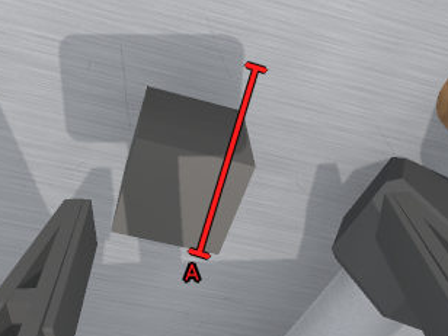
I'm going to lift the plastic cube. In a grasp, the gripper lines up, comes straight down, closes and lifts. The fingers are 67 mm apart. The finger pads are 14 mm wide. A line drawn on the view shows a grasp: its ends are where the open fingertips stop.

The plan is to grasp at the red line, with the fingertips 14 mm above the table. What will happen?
It's held firmly, and lifts cleanly.
